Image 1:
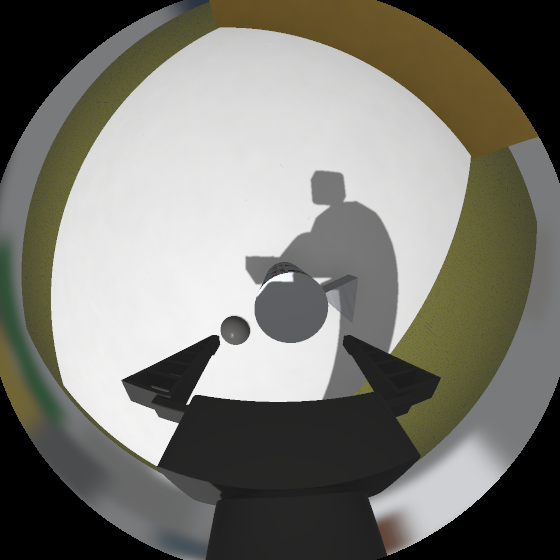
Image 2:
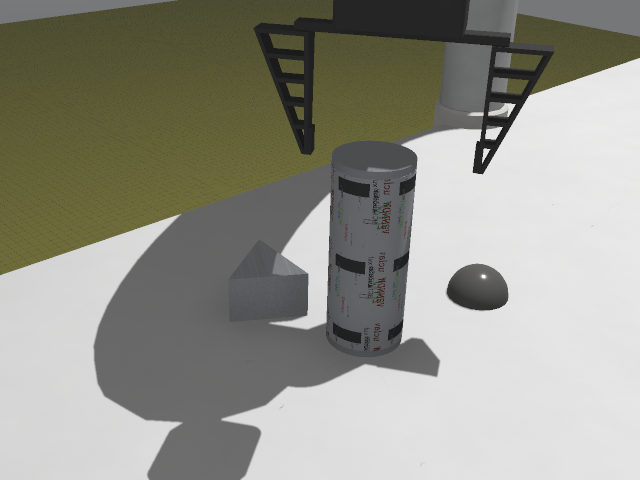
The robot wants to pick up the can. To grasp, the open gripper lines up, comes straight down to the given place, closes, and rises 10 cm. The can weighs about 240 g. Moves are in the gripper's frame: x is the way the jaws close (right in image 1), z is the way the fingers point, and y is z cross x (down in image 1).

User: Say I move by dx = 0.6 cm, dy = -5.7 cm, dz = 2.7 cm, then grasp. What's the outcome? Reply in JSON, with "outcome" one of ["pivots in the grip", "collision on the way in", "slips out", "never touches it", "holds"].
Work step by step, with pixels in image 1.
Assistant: Open fingertips: (230, 270) and (344, 272)
Their height above the table: 9.0 cm
Way in: clear.
The fingers overlap it by 4.4 cm from their tips.
They meet a corner or a slope.
That's too steep for friction to hold.
Answer: {"outcome": "slips out"}

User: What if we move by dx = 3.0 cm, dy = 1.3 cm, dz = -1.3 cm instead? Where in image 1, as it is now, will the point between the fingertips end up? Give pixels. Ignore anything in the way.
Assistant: (317, 362)
